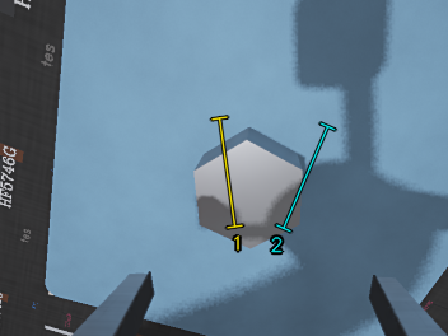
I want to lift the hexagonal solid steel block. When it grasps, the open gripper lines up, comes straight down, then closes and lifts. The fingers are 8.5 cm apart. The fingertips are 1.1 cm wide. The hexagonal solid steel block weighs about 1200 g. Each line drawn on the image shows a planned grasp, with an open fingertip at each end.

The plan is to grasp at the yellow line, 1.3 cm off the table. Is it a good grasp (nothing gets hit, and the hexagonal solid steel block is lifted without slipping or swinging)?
No
